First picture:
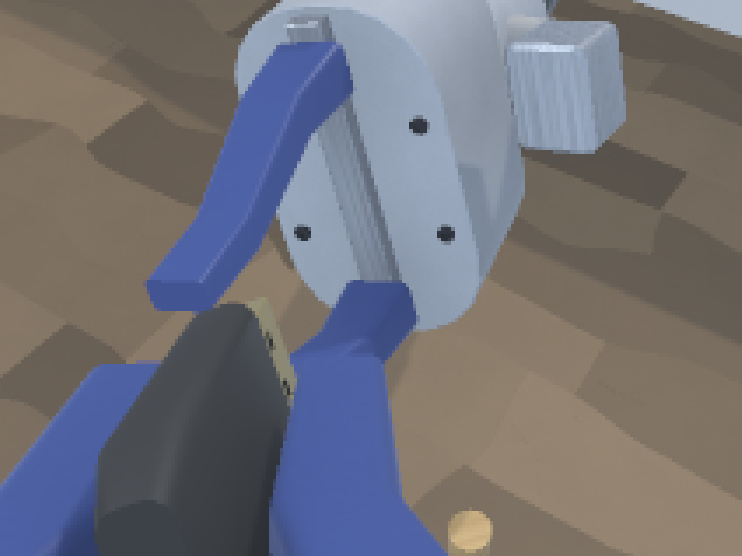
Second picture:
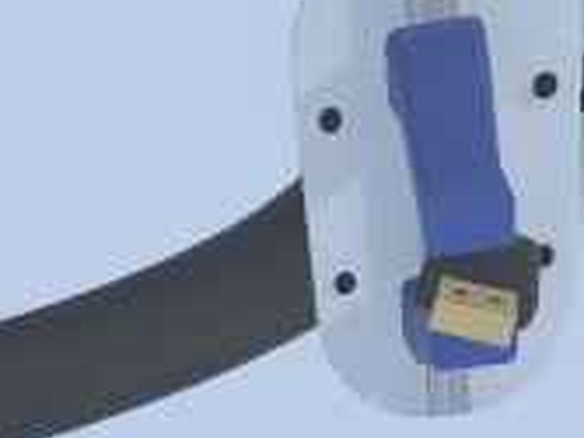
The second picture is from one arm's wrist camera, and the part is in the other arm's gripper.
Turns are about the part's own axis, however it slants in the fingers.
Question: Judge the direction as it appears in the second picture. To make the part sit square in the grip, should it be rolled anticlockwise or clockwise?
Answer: Anticlockwise
